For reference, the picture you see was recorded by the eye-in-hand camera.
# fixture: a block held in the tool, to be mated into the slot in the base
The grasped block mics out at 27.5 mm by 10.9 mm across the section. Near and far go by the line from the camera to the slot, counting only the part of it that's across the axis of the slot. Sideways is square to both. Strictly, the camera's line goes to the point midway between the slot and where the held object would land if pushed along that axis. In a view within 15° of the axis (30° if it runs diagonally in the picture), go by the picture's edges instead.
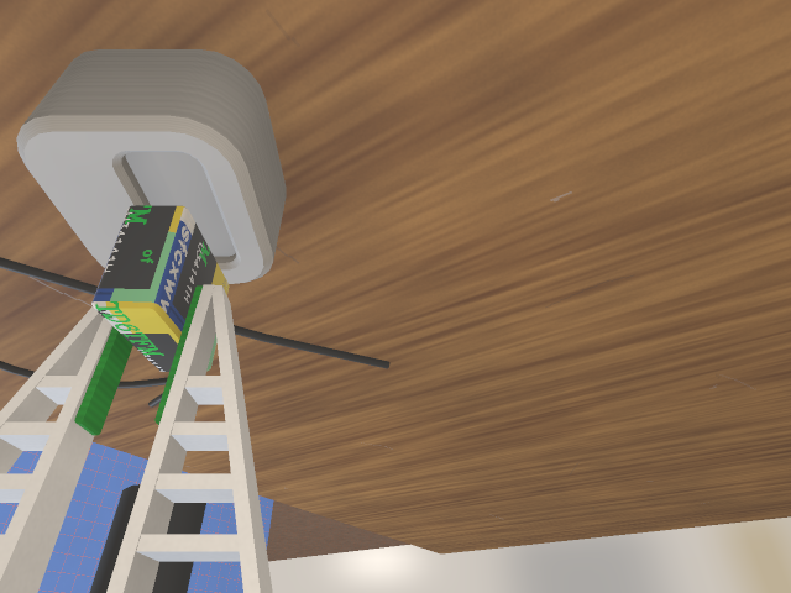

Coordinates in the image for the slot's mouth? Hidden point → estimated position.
(183, 218)
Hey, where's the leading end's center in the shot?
(185, 248)
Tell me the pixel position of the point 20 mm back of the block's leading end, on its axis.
(159, 337)
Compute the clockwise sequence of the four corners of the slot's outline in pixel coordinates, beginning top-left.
(112, 156), (195, 156), (238, 266), (174, 266)
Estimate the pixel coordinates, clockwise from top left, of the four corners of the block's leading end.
(133, 205), (185, 205), (227, 283), (185, 283)
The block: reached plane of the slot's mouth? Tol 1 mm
no
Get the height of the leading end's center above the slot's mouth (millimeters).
8.6 mm
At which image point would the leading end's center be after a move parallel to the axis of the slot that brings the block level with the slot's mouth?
(195, 218)
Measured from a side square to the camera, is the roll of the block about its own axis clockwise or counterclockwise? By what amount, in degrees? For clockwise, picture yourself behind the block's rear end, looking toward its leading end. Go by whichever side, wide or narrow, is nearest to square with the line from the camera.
counterclockwise, 29°
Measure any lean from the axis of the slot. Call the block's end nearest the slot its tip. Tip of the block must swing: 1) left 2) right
2
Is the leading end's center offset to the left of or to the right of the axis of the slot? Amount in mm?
right, 2.3 mm
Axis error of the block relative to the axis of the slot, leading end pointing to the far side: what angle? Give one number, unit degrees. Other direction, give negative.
-5
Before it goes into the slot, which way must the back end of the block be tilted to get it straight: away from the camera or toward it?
The back end must be tilted 5° toward the camera.
